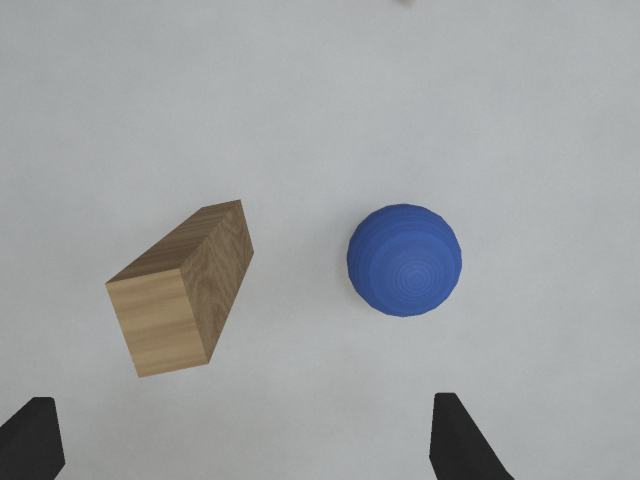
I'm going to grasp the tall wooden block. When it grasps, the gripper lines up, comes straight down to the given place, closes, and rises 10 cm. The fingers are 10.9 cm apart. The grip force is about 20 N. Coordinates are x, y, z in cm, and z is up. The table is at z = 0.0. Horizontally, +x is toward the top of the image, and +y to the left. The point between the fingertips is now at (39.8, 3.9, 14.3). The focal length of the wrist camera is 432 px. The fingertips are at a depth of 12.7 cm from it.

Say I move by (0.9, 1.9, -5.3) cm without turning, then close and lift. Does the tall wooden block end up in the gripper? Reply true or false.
true

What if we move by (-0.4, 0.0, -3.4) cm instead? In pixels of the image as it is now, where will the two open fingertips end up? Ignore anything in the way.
(112, 377) and (405, 374)

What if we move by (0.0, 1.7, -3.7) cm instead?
(68, 364) and (359, 361)
